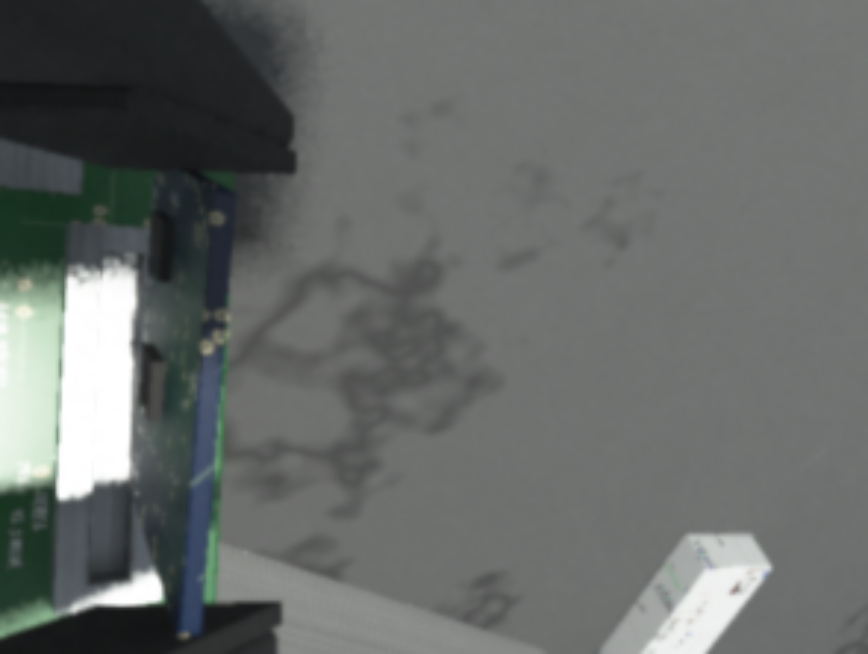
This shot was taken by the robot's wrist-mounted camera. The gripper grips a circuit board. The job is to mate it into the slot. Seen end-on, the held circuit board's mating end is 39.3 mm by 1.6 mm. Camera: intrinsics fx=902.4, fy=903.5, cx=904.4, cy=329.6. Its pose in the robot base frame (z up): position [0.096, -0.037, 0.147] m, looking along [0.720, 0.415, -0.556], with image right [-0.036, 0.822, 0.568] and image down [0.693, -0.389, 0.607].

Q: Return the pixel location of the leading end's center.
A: [152, 328]

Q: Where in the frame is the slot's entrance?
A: [116, 417]

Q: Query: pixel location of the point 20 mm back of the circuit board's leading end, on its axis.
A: [176, 371]

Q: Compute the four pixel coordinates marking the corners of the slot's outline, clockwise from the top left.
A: [103, 250], [144, 253], [129, 579], [89, 585]

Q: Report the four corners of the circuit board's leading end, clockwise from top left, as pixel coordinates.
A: [155, 155], [173, 158], [149, 492], [131, 493]

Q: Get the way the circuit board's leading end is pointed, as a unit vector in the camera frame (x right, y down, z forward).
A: [-0.69, -0.21, 0.69]

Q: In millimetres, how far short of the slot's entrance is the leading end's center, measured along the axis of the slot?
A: Can't tell exactly when looking along the axis: probably 12 to 28 mm. A look from the side would settle it.

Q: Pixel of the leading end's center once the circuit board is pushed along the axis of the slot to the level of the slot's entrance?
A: [131, 324]

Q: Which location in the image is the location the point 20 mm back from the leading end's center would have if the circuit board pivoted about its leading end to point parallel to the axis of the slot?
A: [184, 334]

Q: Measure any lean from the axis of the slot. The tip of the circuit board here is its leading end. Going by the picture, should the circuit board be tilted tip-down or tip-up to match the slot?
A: tip-down

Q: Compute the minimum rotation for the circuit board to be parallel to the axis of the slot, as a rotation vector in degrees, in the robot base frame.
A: [-6, -8, -1]

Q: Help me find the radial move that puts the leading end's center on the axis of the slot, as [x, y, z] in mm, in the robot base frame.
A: [7.5, -5.8, 6.8]

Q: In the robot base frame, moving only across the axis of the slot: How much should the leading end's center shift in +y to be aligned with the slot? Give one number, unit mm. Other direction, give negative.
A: -5.8

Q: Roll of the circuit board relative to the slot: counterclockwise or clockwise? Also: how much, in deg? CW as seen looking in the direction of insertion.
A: 0 degrees

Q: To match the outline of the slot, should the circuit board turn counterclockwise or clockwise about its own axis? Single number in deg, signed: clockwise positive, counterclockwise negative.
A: 0

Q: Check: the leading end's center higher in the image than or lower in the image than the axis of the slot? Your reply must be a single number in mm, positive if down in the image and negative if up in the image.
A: -11.5

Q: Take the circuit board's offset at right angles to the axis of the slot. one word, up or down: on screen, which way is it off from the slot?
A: up

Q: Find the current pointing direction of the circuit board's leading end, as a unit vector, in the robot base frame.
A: [0.37, -0.20, -0.90]

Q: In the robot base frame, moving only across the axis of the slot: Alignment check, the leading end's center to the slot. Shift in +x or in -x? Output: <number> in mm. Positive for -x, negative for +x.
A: -7.5

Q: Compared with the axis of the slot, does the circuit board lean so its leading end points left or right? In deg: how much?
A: Right, 2 degrees
